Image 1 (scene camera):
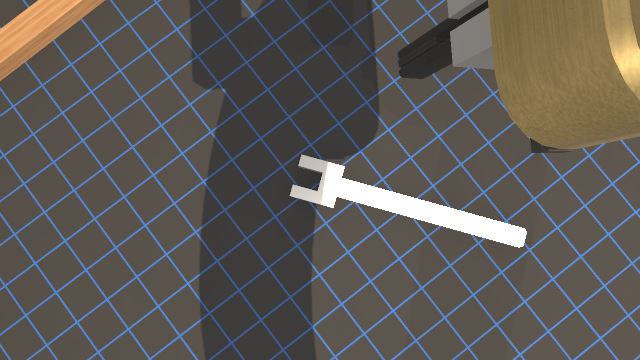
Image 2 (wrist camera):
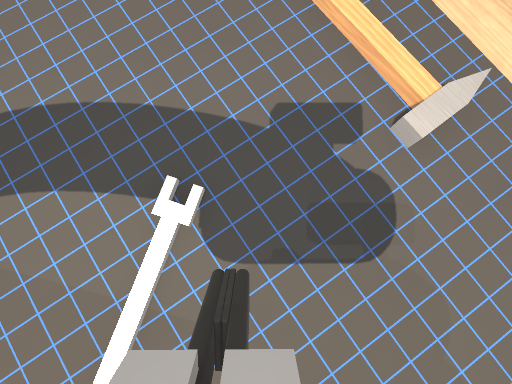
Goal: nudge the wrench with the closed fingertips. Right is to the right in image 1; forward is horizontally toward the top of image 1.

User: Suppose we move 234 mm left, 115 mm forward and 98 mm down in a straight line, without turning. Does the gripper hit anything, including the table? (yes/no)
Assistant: yes
